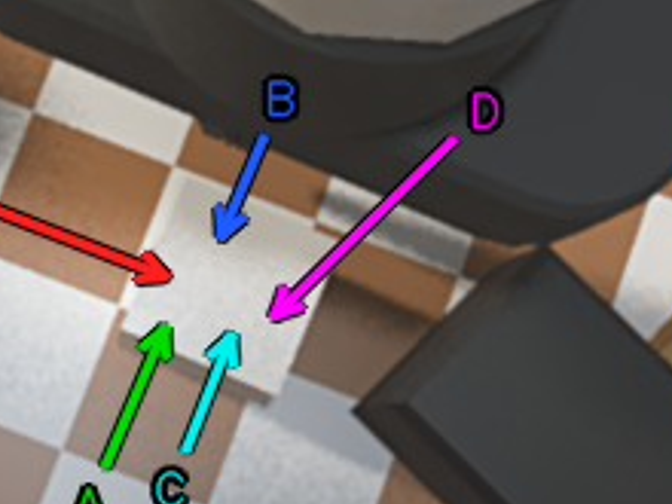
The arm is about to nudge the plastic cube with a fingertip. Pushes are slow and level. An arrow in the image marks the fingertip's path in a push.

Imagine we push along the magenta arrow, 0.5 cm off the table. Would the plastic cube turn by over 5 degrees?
Yes
